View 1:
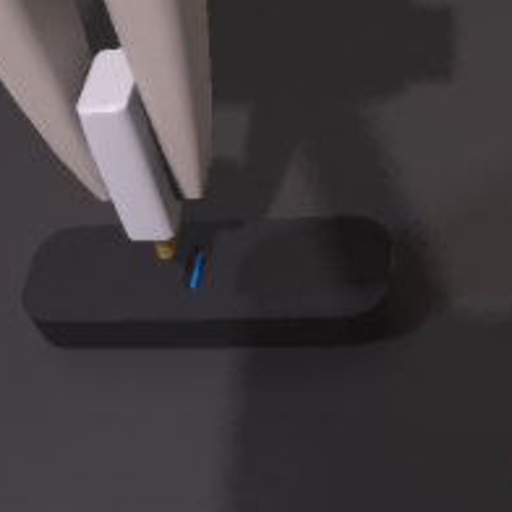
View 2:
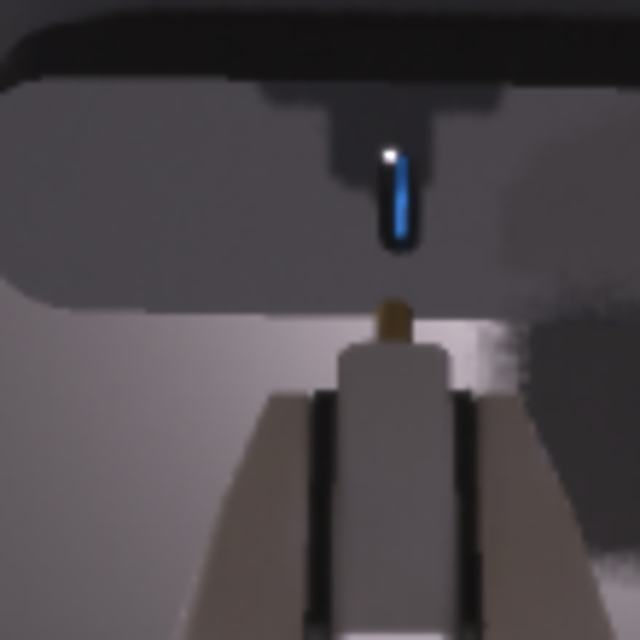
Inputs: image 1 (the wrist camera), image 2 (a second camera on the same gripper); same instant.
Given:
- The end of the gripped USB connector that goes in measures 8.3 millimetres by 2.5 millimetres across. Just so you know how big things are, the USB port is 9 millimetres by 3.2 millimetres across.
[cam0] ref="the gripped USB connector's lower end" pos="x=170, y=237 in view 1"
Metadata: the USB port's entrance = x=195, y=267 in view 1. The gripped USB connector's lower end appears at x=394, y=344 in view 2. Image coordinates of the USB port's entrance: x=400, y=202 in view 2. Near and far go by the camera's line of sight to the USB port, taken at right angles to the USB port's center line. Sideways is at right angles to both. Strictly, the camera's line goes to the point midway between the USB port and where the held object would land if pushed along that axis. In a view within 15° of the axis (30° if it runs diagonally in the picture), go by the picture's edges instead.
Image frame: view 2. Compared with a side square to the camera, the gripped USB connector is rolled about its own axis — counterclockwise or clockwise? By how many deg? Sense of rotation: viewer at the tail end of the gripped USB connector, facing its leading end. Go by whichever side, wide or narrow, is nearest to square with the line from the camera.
0°
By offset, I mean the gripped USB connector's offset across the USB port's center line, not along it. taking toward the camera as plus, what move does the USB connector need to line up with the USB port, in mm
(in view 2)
+3.6 mm
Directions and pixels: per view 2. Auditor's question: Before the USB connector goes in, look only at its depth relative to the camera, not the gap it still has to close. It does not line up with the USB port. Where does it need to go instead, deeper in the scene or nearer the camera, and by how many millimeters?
Nearer the camera, 3.6 mm
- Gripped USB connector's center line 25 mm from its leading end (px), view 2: x=393, y=608
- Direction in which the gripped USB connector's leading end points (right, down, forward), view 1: [0.00, 0.58, 0.82]
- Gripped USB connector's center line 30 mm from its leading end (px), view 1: x=116, y=95
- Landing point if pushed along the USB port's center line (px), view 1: x=191, y=285
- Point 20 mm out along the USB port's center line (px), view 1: x=160, y=185
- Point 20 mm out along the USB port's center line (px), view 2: x=387, y=374
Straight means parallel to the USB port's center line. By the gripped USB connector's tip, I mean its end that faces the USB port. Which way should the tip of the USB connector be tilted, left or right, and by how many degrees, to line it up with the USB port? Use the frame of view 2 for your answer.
Right, 2 degrees
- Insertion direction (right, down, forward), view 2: [0.05, -0.60, 0.80]
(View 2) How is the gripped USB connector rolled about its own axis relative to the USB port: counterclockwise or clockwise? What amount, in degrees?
0°
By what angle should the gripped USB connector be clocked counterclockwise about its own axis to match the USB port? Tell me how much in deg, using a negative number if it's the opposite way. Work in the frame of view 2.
0
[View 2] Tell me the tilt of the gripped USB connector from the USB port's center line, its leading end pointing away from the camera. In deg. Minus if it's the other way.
-1
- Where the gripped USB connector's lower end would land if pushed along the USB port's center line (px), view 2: x=401, y=244
